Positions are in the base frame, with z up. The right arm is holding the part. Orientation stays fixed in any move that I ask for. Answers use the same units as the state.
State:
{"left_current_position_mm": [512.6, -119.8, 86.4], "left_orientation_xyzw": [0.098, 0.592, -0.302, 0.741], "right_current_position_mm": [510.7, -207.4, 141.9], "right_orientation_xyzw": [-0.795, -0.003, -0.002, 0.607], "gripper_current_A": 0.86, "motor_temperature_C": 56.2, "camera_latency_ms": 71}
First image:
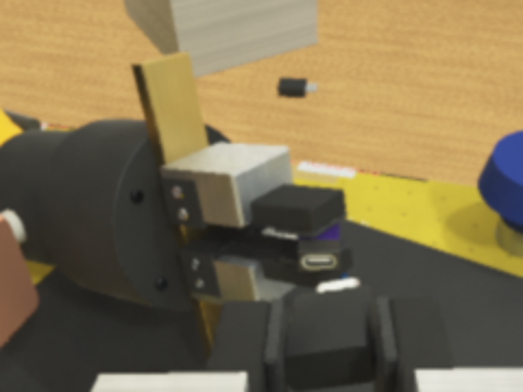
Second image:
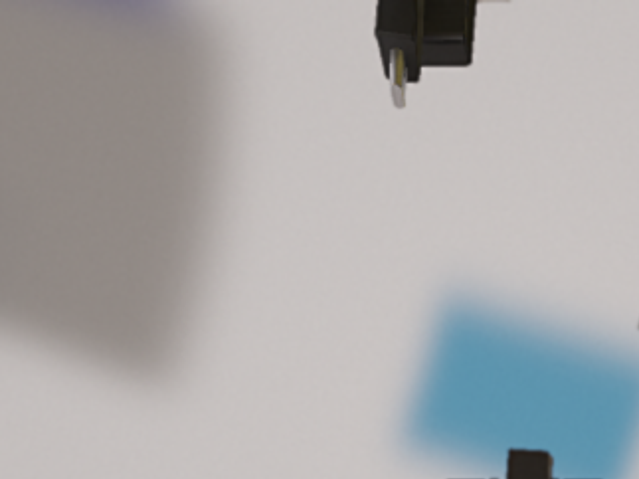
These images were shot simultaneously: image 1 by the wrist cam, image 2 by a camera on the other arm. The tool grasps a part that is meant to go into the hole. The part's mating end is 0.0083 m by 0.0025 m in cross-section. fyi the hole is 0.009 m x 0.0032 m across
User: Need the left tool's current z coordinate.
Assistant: 86.4 mm
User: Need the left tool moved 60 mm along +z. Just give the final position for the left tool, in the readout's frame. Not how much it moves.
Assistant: [512.6, -119.8, 146.4]
